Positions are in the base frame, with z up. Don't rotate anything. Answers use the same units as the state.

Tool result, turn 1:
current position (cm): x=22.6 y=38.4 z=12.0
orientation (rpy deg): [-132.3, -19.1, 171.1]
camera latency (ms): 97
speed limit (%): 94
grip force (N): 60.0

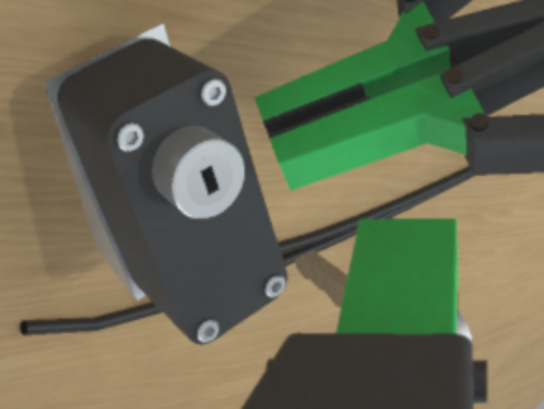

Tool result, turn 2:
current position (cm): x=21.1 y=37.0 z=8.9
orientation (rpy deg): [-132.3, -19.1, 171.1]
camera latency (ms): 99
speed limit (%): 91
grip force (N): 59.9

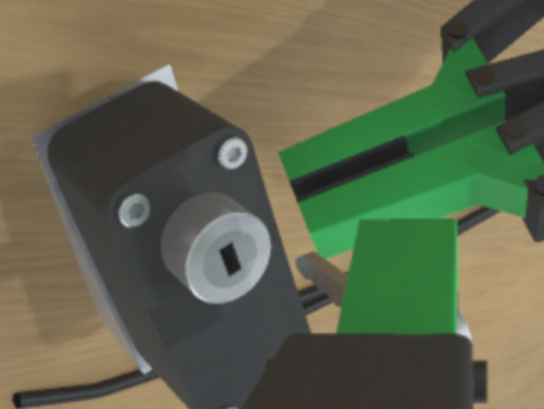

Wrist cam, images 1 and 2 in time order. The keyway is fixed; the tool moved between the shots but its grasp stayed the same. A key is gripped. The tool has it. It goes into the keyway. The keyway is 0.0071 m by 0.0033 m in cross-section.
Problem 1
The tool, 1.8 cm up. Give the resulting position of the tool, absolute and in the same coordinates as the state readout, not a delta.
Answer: x=21.1 y=37.0 z=10.7

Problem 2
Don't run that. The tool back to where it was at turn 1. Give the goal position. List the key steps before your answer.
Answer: Now at x=21.1 y=37.0 z=8.9
Move by x=1.5 y=1.4 z=3.1
x: 21.1 + 1.5 = 22.6
y: 37.0 + 1.4 = 38.4
z: 8.9 + 3.1 = 12.0
Answer: x=22.6 y=38.4 z=12.0
